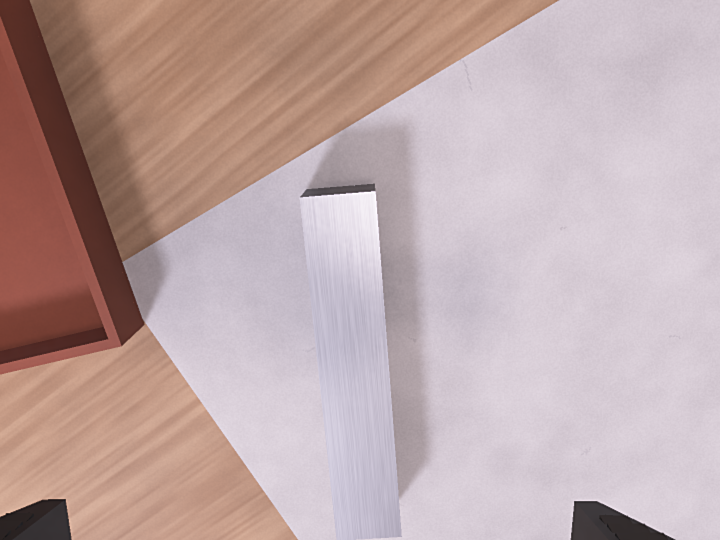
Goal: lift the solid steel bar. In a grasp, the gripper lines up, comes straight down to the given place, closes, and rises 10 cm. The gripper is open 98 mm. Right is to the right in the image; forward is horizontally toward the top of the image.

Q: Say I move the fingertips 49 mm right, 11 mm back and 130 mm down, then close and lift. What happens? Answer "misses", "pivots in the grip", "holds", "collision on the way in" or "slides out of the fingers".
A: collision on the way in

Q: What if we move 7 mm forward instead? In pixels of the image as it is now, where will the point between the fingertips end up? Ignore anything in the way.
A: (318, 507)

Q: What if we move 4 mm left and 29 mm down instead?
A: (310, 458)
